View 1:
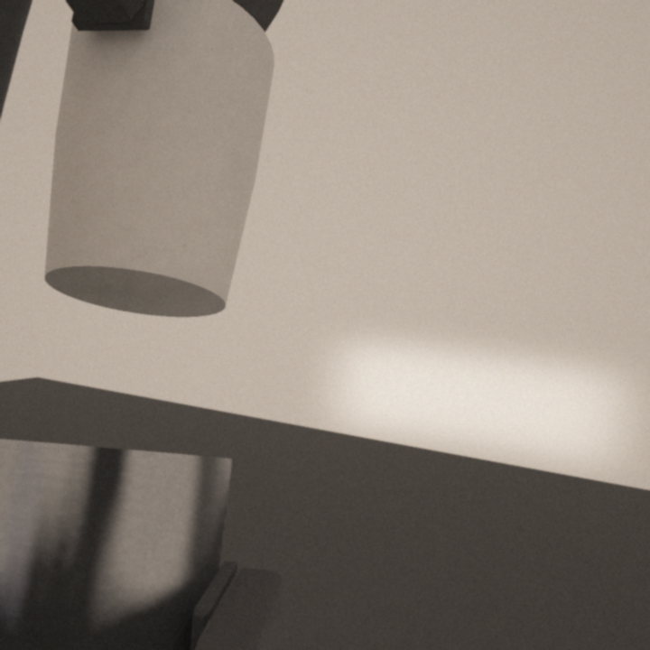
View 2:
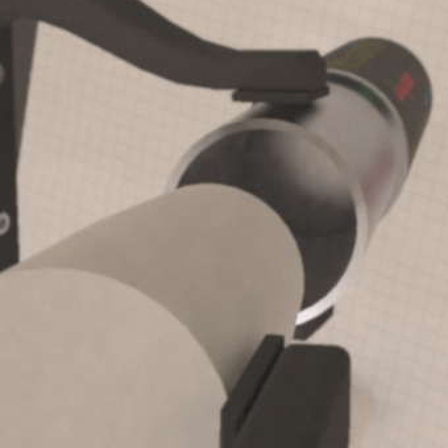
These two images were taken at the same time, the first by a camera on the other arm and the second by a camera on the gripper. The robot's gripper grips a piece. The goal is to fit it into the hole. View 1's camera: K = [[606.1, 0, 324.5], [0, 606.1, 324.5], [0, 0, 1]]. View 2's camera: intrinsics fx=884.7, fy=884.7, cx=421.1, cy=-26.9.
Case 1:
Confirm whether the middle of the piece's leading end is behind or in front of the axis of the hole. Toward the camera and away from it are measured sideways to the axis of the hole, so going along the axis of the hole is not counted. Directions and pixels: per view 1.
In front

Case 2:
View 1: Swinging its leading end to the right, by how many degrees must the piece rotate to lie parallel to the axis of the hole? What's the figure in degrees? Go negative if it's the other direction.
0
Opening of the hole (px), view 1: (113, 448)
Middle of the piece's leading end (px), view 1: (138, 295)
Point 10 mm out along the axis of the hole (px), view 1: (124, 376)
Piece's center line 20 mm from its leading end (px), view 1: (158, 167)
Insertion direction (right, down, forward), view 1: [-0.08, 0.97, -0.23]
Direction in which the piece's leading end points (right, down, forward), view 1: [-0.08, 0.97, -0.23]
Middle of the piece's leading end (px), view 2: (209, 279)
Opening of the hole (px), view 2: (262, 224)
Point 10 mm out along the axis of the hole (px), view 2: (244, 244)
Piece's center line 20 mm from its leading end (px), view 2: (150, 345)
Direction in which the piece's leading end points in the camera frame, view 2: [0.08, -0.01, 1.00]
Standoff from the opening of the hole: 21.5 mm
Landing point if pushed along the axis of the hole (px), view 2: (253, 229)
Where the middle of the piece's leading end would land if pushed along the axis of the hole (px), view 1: (114, 448)

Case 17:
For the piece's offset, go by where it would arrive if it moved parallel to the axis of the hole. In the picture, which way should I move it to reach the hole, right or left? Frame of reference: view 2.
right

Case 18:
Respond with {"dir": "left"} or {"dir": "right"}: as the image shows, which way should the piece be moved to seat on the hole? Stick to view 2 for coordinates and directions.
{"dir": "right"}
